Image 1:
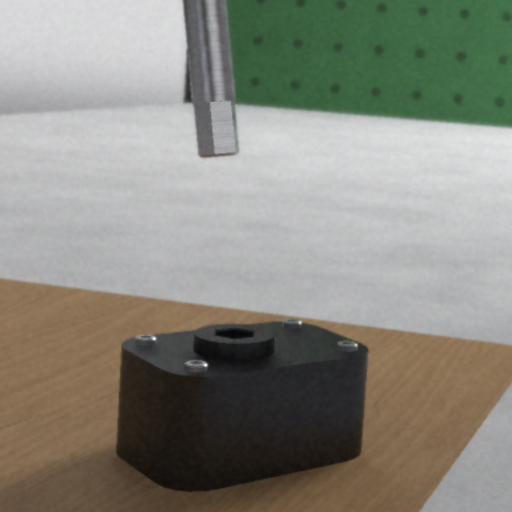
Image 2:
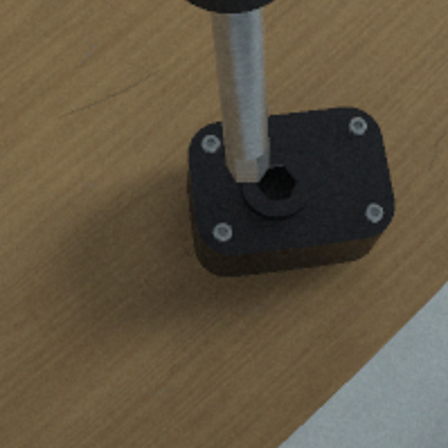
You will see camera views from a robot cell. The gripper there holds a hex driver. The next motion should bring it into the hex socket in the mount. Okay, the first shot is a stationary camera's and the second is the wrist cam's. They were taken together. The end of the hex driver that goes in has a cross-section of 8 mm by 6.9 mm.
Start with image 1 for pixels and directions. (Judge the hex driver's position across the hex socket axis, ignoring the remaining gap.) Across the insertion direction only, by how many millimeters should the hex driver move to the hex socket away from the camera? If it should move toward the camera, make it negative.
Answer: +12 mm

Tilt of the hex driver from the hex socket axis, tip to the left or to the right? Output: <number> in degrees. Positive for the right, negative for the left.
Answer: 9

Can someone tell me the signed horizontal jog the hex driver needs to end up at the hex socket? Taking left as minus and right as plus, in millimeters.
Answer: +5 mm

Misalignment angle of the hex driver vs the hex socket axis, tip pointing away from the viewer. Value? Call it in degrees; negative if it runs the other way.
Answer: -7

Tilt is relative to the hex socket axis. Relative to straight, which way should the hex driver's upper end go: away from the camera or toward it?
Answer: Its upper end should go toward the camera.

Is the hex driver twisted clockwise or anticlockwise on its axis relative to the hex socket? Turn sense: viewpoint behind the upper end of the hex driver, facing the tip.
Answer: Clockwise

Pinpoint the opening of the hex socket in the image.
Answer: [234, 333]

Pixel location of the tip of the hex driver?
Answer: [219, 156]

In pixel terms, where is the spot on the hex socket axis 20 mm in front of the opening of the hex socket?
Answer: [240, 234]

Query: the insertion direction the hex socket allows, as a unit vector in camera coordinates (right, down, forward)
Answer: [-0.08, 0.99, 0.09]

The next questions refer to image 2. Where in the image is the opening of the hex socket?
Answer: [276, 182]

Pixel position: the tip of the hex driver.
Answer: [248, 167]

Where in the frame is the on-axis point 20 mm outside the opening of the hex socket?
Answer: [285, 152]

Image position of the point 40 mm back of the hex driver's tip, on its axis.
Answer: [239, 45]

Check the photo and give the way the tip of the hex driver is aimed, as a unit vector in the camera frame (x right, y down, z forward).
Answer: [0.17, 0.58, 0.80]

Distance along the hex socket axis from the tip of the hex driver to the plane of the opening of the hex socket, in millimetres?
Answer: 36 mm

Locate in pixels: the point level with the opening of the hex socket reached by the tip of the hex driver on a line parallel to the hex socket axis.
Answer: [236, 220]

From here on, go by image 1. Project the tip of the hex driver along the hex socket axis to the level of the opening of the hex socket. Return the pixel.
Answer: [208, 347]

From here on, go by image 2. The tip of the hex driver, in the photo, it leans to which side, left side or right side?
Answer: right
